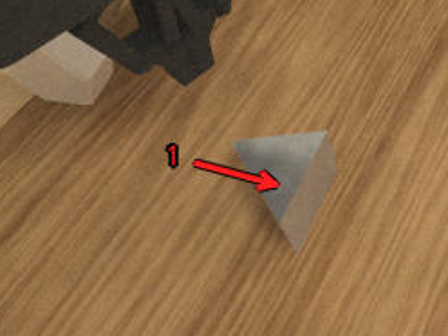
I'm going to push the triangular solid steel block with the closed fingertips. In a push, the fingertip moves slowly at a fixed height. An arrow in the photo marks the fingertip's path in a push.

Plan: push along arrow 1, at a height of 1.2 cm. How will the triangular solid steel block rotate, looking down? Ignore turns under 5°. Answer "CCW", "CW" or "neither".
CW
